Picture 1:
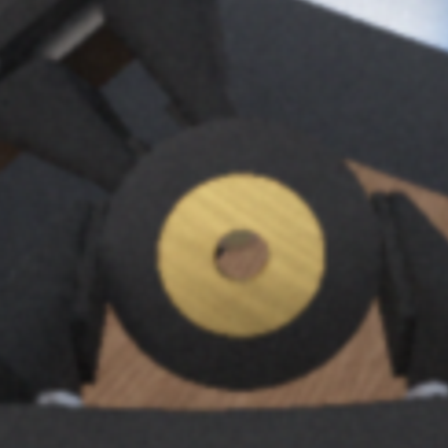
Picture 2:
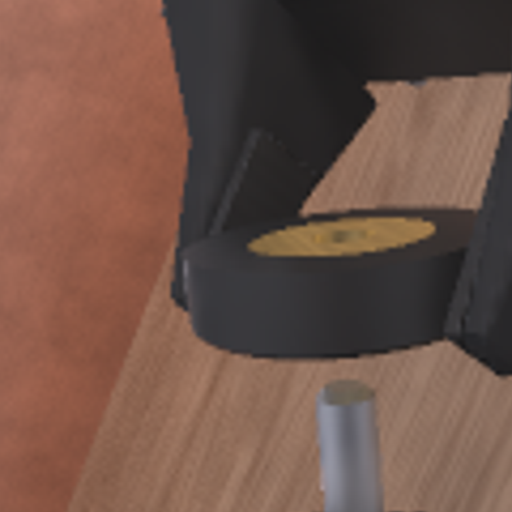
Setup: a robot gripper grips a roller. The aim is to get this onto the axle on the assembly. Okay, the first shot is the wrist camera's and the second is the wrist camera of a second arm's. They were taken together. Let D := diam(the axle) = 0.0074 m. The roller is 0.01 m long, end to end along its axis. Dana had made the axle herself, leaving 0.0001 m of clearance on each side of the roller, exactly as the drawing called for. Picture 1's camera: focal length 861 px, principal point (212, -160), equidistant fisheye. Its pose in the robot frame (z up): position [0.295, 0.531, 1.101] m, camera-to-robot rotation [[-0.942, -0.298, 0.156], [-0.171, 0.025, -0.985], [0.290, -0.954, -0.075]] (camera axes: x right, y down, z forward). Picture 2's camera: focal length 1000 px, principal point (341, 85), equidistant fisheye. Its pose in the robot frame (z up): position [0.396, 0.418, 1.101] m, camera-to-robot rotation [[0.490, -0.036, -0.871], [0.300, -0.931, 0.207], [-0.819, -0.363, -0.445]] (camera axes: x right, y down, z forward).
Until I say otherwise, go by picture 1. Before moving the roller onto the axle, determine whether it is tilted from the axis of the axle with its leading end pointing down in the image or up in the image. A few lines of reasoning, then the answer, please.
Leading end at (241, 253)
10 mm back along its center line: (241, 256)
If it were straight, that would be at (241, 258)
The difference has a component of 2.7 px up in the image
At about 7.16 px/mm, that's 2.7 / 7.16 = 0.4 mm
Its tail end leans asin(0.4 / 10) = 2° that way, so its leading end points down in the image
So: down
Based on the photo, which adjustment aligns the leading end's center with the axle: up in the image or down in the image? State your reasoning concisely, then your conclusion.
Leading end at (241, 253), axle at (236, 230)
Gap along the axis ≈ 8.4 mm
Pushed straight on, it lands at (241, 248)
Its miss has a component of 18.8 px down in the image
Scale that way ≈ 6.23 px/mm
Offset = 18.8 / 6.23 = 3.0 mm
So: up
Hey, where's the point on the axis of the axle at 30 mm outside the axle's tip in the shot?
(235, 242)
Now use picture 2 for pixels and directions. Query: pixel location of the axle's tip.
(344, 385)
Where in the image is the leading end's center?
(350, 312)
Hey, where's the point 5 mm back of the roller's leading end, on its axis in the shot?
(346, 272)
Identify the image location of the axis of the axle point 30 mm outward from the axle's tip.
(324, 138)
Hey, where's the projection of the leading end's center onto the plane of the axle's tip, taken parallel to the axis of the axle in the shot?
(355, 377)
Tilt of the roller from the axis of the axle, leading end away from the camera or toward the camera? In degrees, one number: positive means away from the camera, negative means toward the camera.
2
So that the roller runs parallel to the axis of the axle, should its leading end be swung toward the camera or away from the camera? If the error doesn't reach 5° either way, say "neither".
neither
